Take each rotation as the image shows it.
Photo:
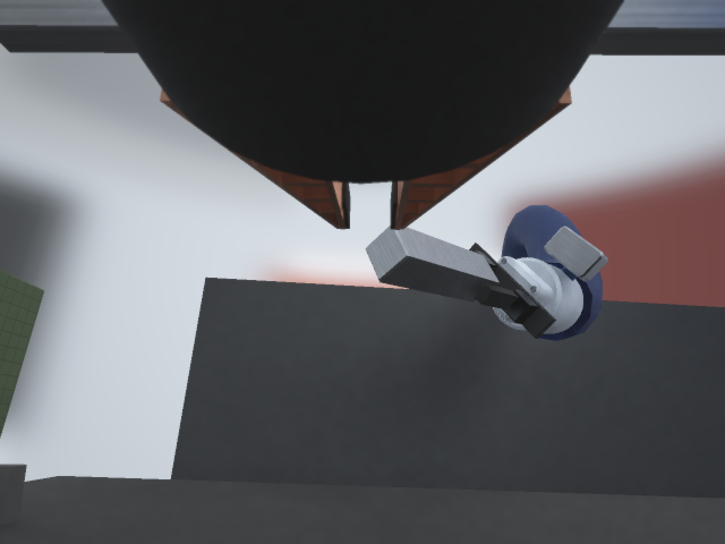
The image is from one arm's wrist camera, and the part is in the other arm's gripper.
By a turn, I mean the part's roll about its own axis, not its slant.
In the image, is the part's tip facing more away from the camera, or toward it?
toward

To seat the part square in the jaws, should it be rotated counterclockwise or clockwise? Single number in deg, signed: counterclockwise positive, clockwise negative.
13

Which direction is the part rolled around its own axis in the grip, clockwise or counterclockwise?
clockwise
